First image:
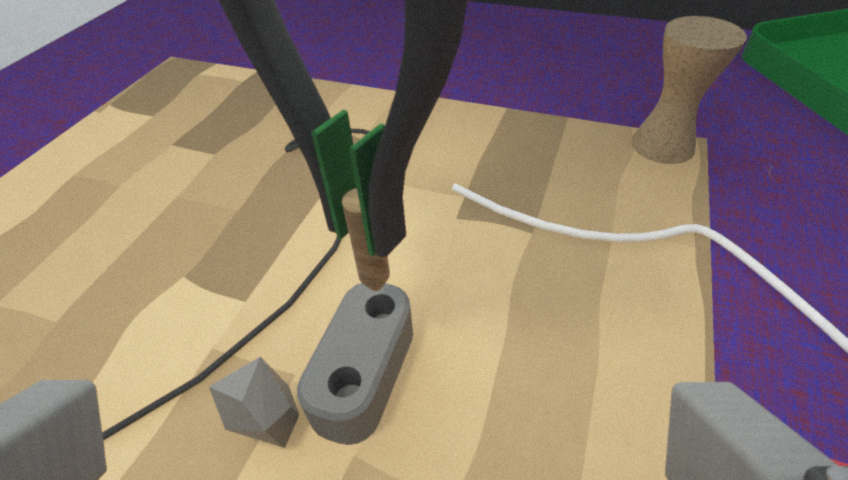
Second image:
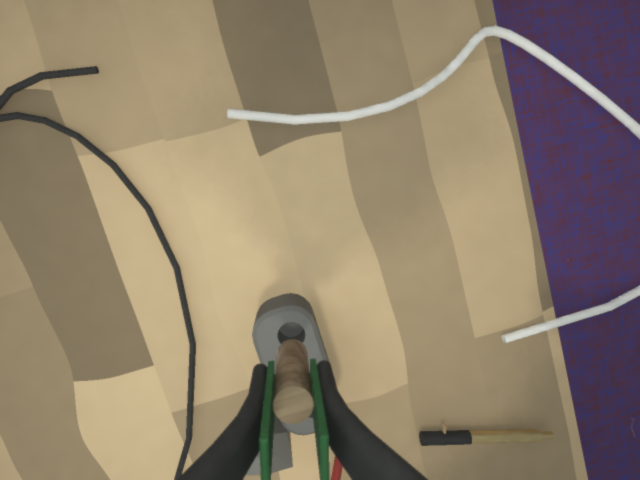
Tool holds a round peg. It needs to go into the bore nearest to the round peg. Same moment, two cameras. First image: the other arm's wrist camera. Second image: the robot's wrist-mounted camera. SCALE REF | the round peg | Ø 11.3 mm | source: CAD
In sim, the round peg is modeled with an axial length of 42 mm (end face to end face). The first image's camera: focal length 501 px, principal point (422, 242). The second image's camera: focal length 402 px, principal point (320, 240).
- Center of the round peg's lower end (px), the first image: (376, 286)
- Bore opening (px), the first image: (379, 306)
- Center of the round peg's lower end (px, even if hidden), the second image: (291, 347)
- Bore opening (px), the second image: (291, 335)
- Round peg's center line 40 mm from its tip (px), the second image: (293, 400)
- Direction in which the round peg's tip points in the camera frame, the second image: [-0.08, -0.12, 0.99]
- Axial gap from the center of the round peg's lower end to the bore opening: 12 mm
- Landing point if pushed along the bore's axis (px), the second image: (291, 335)
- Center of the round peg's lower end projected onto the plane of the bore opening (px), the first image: (379, 306)
